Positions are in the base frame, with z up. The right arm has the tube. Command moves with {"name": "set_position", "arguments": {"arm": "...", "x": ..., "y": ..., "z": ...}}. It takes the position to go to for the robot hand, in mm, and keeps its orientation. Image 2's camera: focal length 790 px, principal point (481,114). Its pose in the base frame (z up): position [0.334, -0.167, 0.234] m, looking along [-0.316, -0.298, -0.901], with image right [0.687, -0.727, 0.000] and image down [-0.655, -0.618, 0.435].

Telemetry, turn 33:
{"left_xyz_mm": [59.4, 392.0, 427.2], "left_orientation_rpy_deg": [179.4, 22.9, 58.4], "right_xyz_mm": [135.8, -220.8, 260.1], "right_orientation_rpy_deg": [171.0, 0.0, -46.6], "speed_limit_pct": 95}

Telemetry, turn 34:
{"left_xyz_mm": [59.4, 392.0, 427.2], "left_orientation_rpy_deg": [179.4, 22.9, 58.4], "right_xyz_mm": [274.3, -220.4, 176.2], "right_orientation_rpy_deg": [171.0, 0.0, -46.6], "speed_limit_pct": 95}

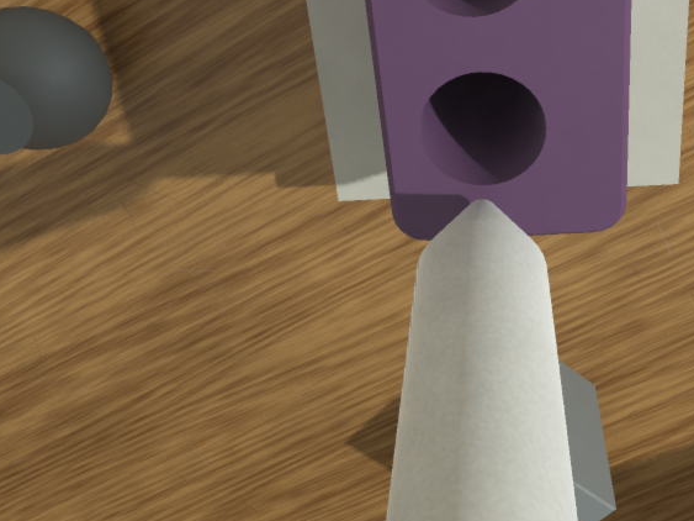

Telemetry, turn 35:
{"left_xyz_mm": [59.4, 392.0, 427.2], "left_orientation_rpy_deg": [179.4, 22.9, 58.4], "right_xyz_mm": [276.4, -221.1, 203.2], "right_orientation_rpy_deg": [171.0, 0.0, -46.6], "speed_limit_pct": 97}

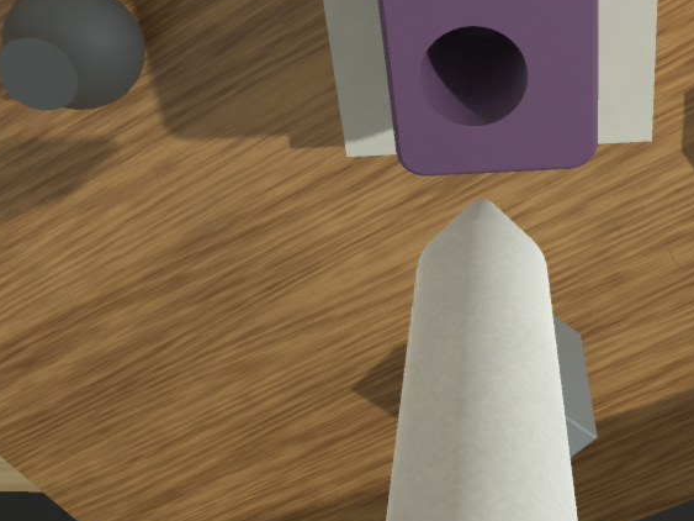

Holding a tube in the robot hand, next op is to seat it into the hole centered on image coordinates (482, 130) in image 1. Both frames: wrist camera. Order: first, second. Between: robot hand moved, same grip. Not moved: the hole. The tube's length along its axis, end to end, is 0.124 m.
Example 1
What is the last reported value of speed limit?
97%
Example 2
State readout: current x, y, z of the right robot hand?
[276.4, -221.1, 203.2]
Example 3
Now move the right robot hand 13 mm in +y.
{"name": "set_position", "arguments": {"arm": "right", "x": 276.4, "y": -208.1, "z": 203.2}}
